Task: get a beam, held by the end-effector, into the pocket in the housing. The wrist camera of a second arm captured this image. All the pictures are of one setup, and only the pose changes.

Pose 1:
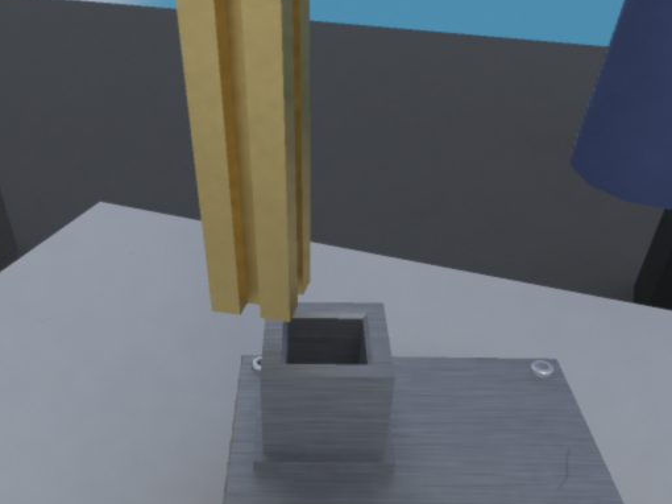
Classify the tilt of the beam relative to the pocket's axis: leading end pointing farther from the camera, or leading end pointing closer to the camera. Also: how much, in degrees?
2 degrees closer
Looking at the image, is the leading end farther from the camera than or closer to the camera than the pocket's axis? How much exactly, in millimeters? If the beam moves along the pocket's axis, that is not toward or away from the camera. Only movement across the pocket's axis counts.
0.1 mm farther
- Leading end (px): [262, 295]
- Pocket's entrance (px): [326, 336]

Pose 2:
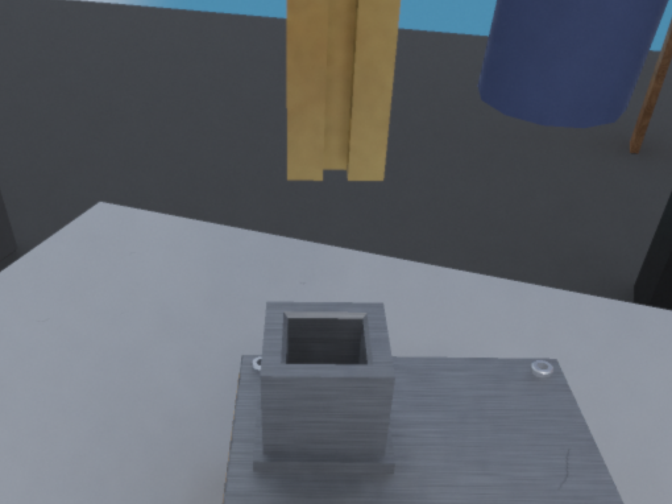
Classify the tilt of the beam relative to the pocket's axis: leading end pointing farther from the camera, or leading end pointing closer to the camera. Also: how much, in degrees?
0 degrees
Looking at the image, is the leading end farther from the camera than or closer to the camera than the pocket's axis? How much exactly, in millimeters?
0.0 mm
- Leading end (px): [333, 161]
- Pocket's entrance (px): [326, 336]

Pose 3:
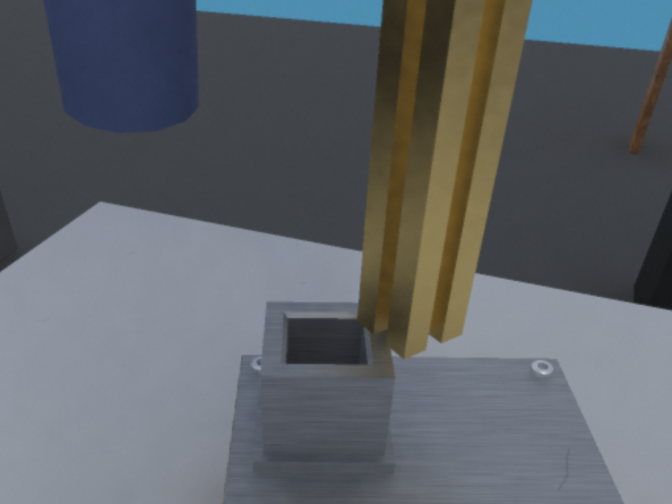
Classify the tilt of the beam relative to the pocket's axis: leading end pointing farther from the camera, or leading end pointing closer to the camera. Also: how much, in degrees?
0 degrees
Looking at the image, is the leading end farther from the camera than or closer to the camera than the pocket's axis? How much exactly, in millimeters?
5.2 mm farther
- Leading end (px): [408, 327]
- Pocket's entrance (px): [326, 336]
